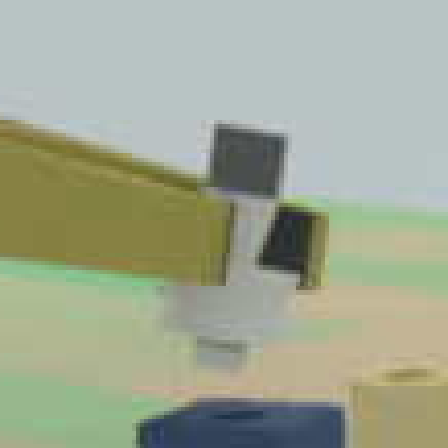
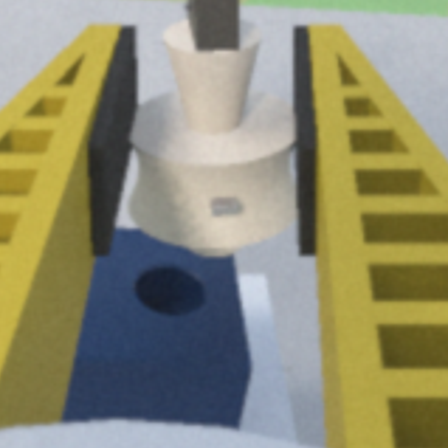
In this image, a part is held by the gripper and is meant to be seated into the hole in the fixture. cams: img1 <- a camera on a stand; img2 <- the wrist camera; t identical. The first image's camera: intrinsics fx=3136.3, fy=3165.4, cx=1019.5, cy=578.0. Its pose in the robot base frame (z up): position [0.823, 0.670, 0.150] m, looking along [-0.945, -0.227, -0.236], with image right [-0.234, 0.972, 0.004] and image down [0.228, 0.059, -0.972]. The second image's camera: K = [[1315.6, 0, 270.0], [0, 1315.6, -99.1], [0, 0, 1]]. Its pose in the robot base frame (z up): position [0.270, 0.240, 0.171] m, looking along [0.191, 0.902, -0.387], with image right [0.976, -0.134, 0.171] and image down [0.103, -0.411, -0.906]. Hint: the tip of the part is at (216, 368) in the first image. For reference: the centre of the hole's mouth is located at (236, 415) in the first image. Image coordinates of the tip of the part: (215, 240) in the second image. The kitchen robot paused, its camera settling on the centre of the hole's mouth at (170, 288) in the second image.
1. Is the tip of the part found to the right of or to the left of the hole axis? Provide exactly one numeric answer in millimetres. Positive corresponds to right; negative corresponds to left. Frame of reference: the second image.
5
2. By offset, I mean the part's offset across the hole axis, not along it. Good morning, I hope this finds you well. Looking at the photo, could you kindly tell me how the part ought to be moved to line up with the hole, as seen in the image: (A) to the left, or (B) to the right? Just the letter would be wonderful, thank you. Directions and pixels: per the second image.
A
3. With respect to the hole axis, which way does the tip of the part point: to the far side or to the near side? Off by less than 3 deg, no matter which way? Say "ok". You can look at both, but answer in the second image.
Near side
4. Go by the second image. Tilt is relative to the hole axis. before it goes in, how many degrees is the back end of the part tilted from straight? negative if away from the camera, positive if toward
-6°
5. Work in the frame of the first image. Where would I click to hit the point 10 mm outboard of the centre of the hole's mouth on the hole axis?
(233, 362)
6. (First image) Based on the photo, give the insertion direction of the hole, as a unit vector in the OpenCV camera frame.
[0.00, 0.97, 0.24]
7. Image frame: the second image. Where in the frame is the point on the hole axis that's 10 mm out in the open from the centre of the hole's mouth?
(180, 234)
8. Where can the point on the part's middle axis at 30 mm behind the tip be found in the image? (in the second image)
(213, 48)
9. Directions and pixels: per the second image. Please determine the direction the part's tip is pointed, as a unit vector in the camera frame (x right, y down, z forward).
[0.00, 0.96, 0.28]
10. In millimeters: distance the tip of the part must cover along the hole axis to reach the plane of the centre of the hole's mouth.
10 mm
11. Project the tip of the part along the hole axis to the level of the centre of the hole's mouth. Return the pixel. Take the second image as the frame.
(205, 293)
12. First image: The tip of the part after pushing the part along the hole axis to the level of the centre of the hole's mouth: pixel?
(219, 420)
